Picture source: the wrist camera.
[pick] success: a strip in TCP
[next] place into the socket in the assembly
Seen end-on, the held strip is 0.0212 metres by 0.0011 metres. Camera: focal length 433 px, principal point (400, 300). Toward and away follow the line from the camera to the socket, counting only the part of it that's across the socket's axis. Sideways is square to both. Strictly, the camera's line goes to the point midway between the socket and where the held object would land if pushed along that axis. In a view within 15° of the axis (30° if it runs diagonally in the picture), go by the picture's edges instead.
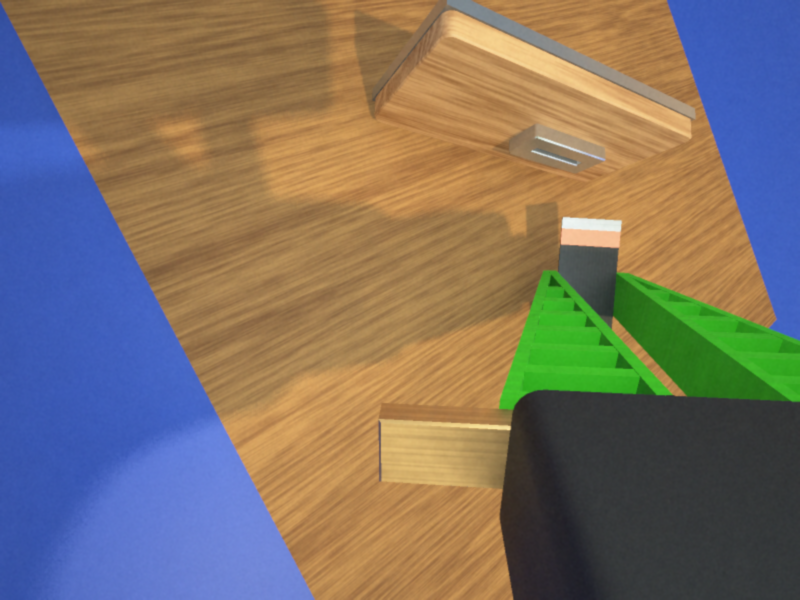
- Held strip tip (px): (591, 219)
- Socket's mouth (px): (557, 157)
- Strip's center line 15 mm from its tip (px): (588, 259)
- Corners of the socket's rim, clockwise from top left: (532, 151), (536, 148), (581, 163), (576, 165)
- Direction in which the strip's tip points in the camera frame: [0.07, -1.00, -0.03]
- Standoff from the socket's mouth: 21 mm
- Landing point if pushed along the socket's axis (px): (590, 164)
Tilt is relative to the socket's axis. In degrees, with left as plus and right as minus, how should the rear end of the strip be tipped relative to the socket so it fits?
-5°
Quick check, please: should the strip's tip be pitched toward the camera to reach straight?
No
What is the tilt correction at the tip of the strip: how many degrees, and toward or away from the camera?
8° away from the camera
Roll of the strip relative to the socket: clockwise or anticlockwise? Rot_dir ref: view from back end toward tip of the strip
Anticlockwise
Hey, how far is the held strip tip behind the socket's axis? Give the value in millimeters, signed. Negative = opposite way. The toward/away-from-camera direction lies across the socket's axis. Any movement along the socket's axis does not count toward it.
10
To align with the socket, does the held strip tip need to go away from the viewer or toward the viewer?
Toward
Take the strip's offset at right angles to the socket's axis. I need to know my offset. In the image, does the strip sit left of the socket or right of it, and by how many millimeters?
Right of it, 12 mm
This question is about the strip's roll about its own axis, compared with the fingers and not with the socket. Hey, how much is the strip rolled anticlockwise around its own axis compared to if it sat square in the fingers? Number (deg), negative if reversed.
1
